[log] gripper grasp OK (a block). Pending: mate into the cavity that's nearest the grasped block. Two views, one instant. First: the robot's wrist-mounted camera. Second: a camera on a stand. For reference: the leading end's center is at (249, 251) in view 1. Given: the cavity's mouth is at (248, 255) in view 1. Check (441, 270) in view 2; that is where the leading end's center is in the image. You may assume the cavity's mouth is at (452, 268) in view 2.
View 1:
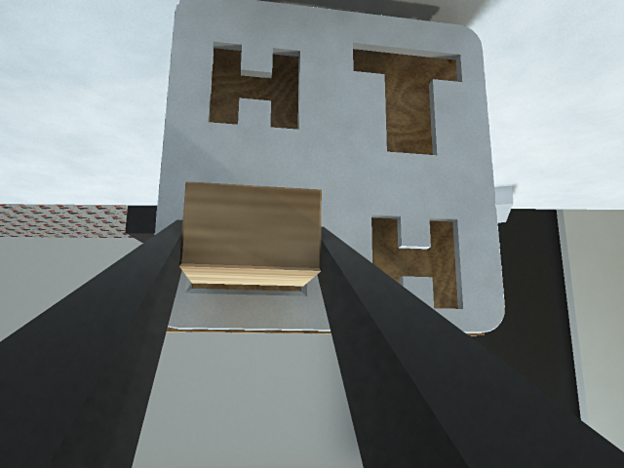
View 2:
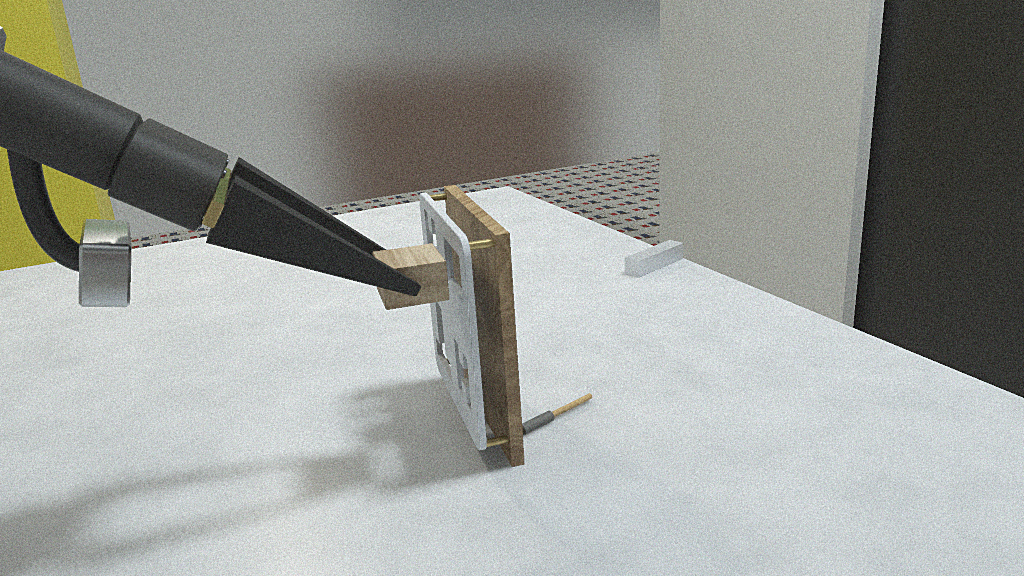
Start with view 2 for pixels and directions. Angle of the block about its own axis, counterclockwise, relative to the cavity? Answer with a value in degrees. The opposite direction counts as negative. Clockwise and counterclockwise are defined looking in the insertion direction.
0
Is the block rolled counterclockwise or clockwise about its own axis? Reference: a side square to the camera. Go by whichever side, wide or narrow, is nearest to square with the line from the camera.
Clockwise
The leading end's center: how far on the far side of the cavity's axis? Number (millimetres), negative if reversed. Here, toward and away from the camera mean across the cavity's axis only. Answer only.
0.2
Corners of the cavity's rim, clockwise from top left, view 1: (196, 219), (302, 224), (301, 290), (191, 287)
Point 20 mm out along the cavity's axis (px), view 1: (250, 244)
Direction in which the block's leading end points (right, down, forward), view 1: [-0.16, 0.23, 0.96]
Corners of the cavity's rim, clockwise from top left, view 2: (443, 240), (458, 258), (462, 299), (447, 278)
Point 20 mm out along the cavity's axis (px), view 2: (420, 273)
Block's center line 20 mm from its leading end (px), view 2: (408, 275)
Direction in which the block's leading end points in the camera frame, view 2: [0.96, -0.15, 0.25]
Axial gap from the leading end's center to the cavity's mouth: 7.2 mm
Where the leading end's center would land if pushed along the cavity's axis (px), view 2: (452, 269)
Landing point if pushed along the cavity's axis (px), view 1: (249, 254)
